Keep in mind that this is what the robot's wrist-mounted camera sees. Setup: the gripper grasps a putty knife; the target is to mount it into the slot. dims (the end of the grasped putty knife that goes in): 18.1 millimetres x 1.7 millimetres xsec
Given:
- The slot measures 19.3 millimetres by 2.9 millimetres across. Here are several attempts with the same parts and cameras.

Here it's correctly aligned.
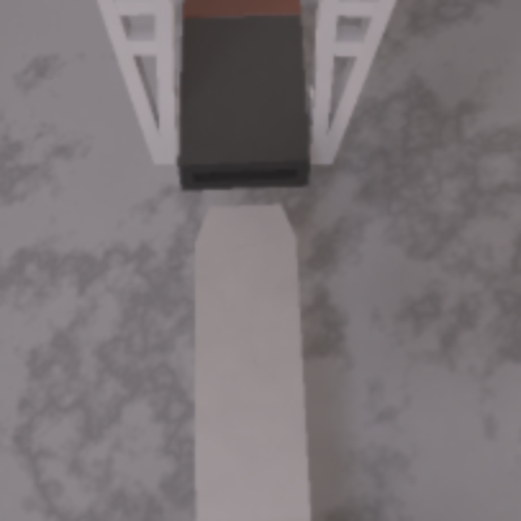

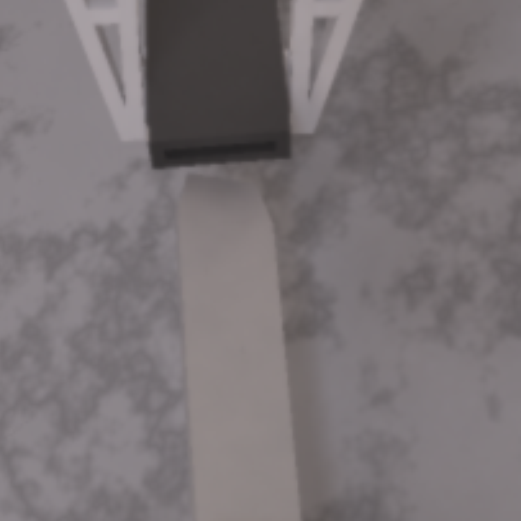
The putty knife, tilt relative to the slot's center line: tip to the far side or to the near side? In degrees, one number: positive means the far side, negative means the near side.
-4

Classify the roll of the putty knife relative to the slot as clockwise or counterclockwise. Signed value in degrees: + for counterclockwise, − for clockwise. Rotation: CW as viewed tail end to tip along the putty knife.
-28
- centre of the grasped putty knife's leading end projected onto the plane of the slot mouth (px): (221, 170)

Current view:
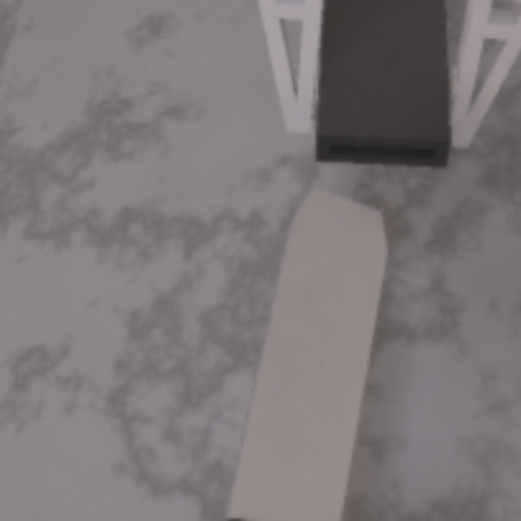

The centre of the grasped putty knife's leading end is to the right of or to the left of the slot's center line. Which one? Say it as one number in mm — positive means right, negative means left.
-6.4

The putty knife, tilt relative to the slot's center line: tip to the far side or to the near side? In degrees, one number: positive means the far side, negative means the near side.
-1

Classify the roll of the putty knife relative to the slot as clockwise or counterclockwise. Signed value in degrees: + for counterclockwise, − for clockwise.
-19
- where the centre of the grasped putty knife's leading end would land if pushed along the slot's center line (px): (347, 158)

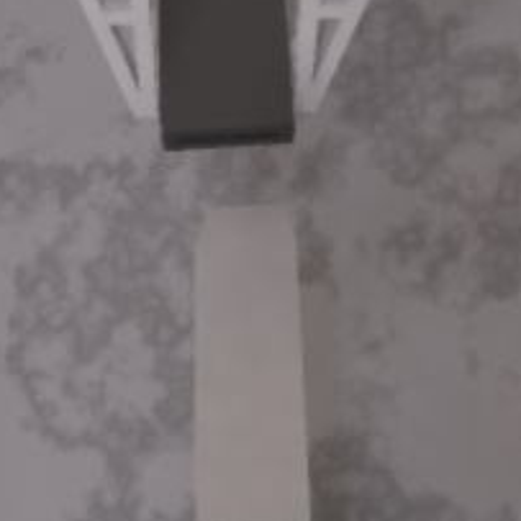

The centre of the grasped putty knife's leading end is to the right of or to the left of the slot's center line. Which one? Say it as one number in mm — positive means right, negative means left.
2.4

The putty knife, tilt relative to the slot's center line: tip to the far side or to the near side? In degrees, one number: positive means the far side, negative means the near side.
14

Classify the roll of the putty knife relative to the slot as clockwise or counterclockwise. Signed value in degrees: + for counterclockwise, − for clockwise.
2
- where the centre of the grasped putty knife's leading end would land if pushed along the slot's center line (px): (241, 145)

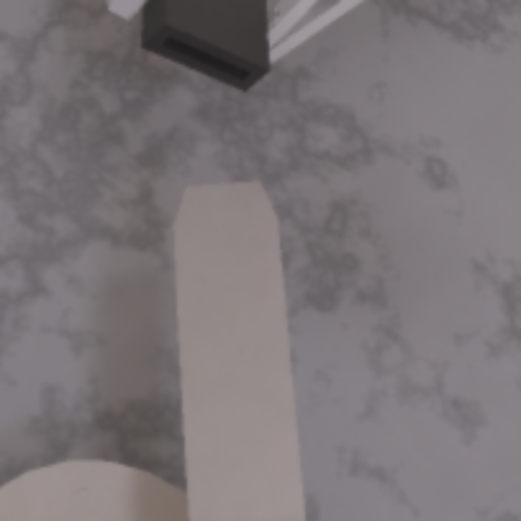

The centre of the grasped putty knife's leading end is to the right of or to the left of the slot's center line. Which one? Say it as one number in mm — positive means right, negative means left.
2.4

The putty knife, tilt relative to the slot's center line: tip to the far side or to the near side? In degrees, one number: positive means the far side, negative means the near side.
-3

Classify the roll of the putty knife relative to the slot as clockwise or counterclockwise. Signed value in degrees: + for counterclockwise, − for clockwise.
39
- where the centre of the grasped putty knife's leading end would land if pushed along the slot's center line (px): (219, 64)

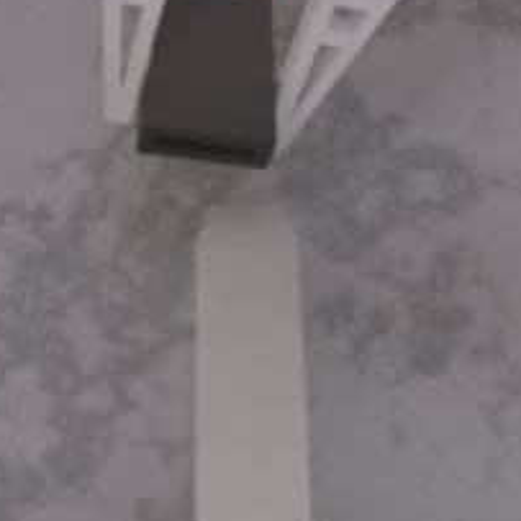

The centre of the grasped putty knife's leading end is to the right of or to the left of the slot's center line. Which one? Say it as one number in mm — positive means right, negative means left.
7.3

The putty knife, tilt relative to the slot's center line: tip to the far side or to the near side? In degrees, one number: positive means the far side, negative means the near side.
0

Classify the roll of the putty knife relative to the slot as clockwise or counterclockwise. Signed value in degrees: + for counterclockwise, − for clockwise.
11
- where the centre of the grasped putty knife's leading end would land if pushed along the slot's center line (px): (245, 174)
